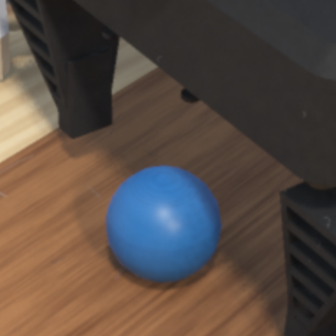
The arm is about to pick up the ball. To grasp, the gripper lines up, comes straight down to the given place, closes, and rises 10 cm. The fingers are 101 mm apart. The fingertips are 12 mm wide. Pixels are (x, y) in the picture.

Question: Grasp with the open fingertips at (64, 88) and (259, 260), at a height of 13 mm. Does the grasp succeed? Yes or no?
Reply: No
